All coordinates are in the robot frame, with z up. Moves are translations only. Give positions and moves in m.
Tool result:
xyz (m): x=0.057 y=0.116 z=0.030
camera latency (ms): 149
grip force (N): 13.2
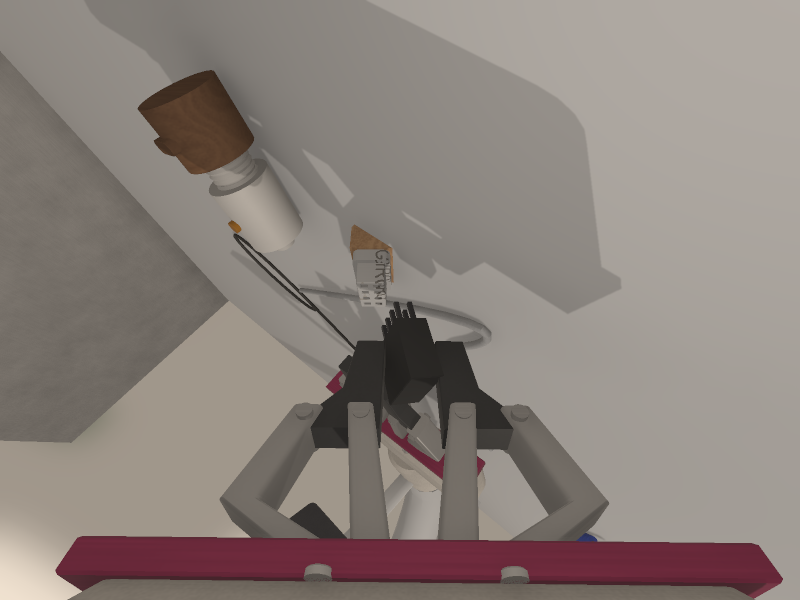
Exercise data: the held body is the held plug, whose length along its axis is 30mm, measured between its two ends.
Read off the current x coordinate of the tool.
0.057

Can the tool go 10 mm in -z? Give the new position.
x=0.057 y=0.116 z=0.020
